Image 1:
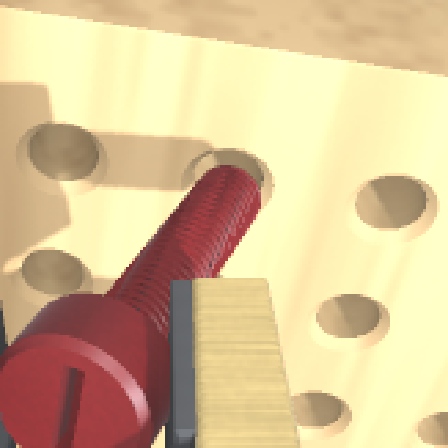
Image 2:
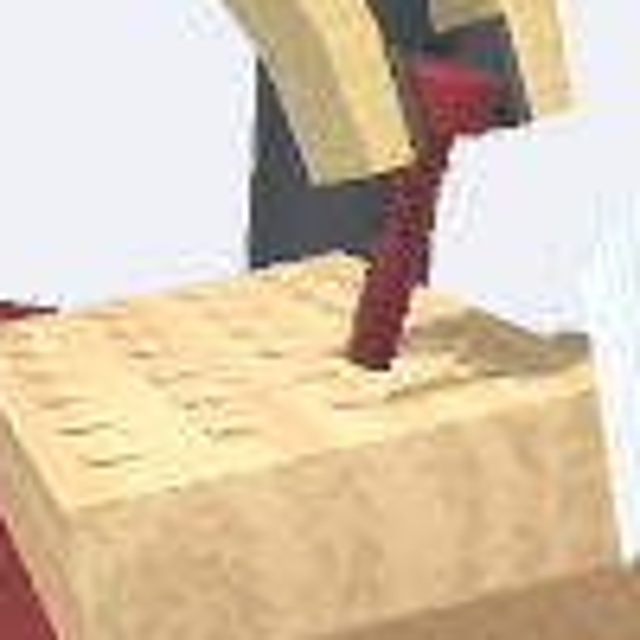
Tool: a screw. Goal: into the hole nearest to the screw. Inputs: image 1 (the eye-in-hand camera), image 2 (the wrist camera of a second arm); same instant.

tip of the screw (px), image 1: [229, 195]
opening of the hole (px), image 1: [227, 185]
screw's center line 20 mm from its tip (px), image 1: [168, 278]
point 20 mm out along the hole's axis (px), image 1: [220, 304]
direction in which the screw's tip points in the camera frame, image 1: [0.37, -0.57, 0.74]
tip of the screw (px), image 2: [367, 362]
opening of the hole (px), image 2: [362, 398]
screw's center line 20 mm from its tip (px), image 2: [401, 236]
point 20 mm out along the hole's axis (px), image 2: [345, 273]
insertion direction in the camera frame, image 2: [0.17, 0.94, 0.29]
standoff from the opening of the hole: 0.0068 m
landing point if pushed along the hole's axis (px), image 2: [373, 404]
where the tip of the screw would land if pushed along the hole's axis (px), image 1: [232, 157]
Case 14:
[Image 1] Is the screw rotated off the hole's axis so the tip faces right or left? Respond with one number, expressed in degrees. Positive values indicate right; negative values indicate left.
+17
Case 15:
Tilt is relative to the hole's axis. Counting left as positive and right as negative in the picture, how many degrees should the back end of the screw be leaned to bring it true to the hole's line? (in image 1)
-17°
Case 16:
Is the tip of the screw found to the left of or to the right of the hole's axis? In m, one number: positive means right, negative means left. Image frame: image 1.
+0.0003
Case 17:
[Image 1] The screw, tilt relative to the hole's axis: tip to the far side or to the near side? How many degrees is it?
far side, 14°
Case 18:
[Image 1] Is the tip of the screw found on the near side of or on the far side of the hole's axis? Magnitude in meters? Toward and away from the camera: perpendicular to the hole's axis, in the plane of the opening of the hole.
near side, 0.0042 m
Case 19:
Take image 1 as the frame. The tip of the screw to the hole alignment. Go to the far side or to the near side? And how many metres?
far side, 0.0042 m
